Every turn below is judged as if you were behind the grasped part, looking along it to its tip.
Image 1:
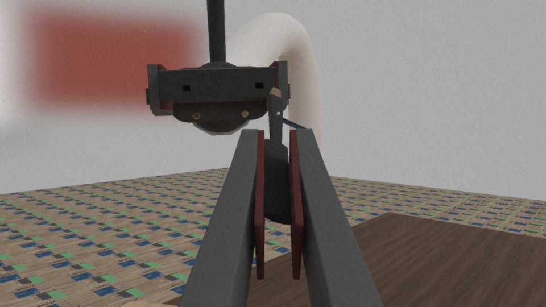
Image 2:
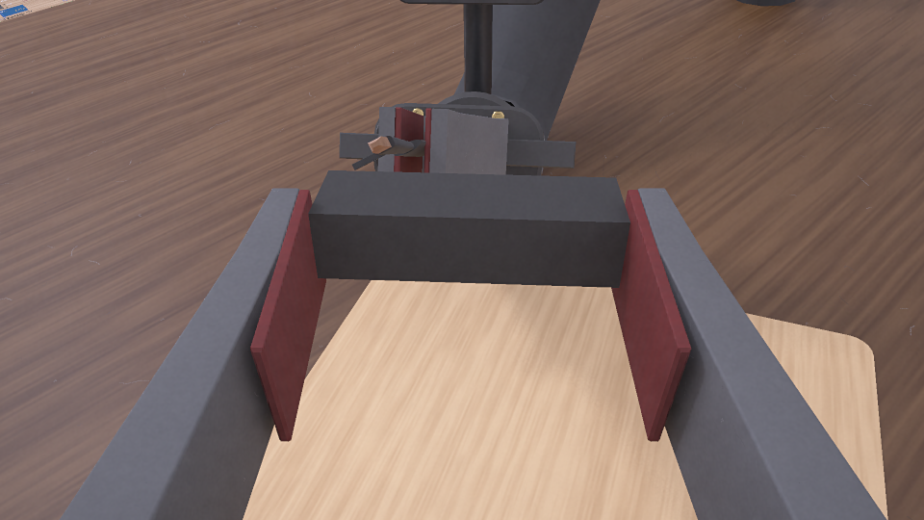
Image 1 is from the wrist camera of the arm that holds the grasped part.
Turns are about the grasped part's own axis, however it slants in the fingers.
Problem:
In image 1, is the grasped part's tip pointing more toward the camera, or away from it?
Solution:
Away

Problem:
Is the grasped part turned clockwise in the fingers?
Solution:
Yes

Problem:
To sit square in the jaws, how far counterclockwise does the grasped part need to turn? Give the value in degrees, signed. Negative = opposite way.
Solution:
29
